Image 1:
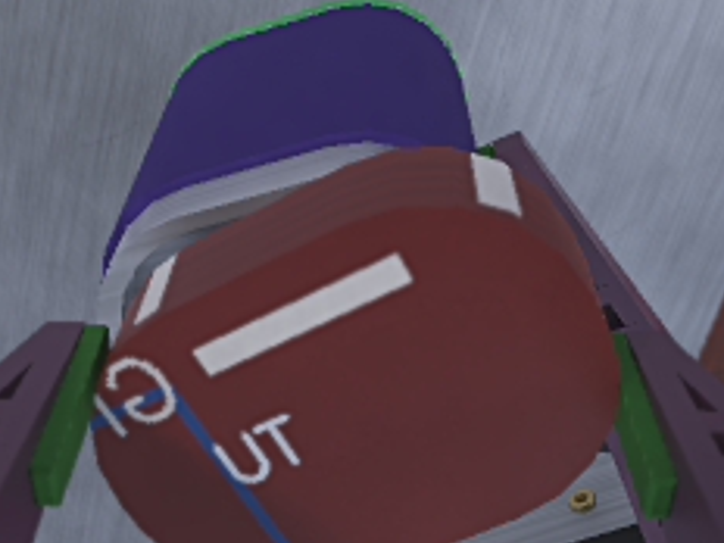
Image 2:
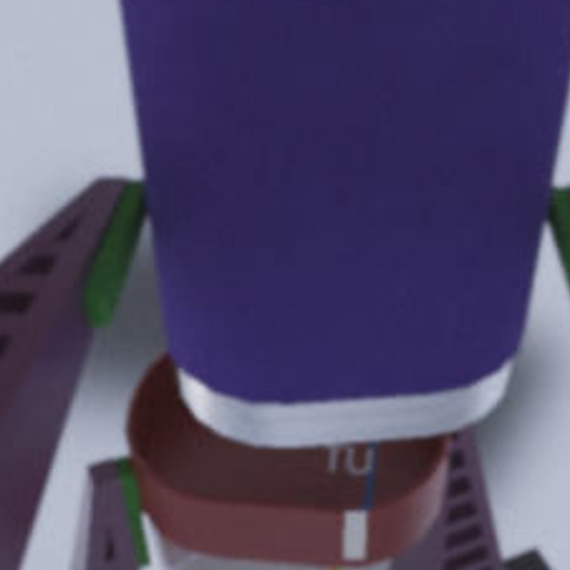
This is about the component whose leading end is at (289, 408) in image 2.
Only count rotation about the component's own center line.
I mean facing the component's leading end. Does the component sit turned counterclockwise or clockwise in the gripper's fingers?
Clockwise
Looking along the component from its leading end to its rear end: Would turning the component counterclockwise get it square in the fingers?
Yes
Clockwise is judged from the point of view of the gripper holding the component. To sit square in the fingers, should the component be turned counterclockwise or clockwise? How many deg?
29° clockwise
